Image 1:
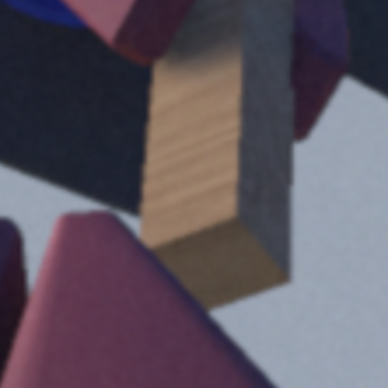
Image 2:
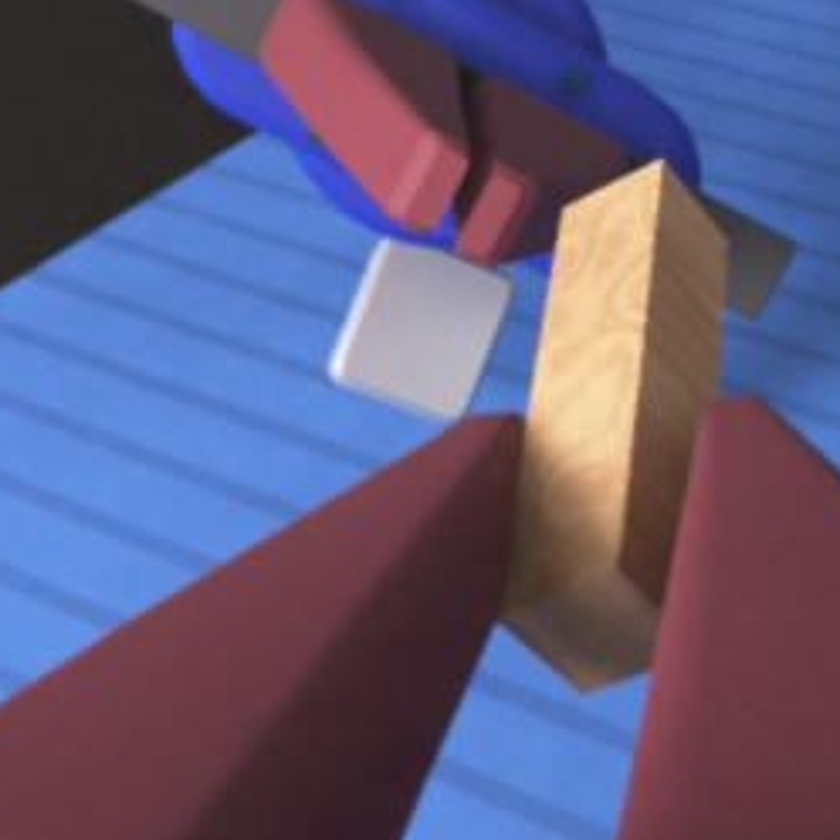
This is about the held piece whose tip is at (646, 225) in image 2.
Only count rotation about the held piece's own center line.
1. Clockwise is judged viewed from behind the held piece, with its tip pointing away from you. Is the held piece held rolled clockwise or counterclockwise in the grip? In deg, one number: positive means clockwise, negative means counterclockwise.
-27
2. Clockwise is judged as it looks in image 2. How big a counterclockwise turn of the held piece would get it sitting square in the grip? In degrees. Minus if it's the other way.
-27
